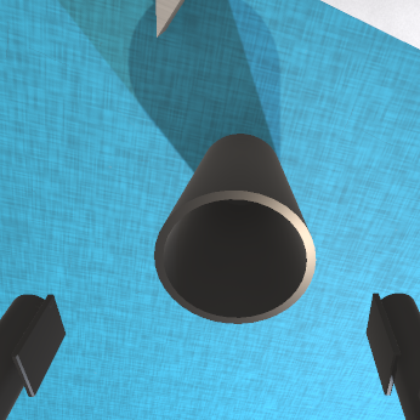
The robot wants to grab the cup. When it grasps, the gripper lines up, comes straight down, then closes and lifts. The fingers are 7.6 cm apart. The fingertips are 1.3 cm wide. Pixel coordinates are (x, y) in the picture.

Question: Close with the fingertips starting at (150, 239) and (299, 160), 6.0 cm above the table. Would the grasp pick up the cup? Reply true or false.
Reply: true
